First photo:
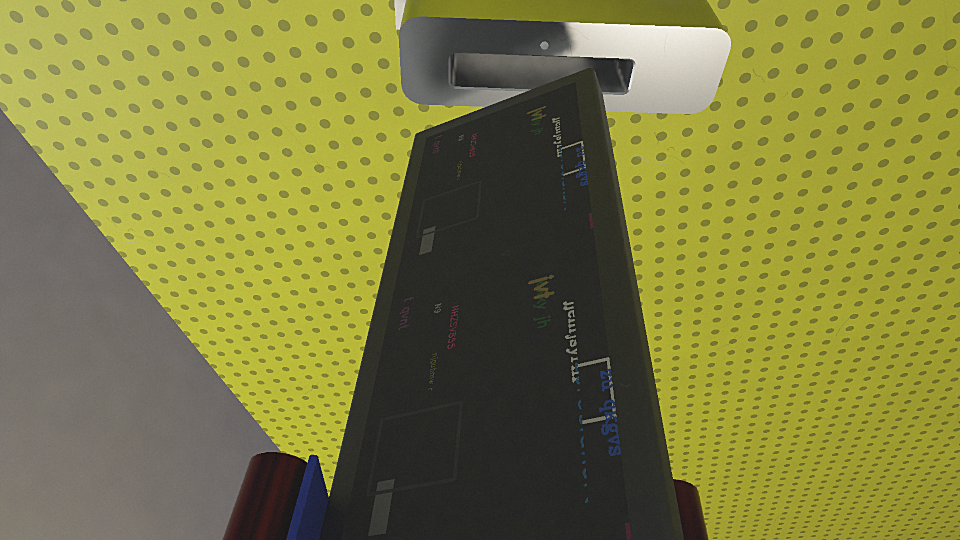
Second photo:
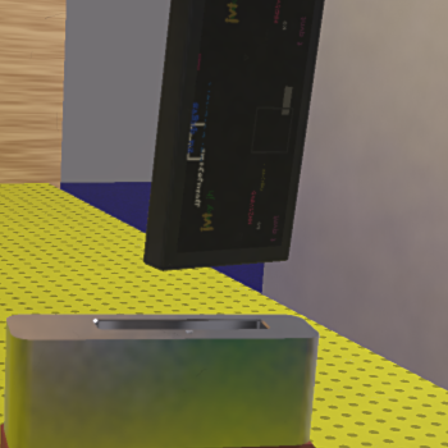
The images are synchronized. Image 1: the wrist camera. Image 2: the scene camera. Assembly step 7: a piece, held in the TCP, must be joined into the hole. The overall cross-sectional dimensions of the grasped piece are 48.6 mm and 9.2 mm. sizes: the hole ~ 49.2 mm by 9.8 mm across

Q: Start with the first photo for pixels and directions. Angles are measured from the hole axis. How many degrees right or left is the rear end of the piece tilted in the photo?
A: 3° left.
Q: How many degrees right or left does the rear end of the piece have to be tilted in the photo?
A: 3° right.
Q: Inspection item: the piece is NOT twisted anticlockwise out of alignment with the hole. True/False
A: False
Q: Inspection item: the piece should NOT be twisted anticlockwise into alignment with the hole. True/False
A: True
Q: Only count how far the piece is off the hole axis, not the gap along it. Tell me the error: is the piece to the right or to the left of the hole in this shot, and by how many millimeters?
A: To the left, 10.2 millimeters
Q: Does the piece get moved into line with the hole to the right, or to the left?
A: right
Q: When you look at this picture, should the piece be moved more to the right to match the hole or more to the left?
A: right
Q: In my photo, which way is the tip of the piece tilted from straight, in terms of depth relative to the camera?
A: Away from the camera
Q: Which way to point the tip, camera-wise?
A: Toward the camera.
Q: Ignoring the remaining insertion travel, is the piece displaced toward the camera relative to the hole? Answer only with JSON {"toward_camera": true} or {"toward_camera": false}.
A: {"toward_camera": false}
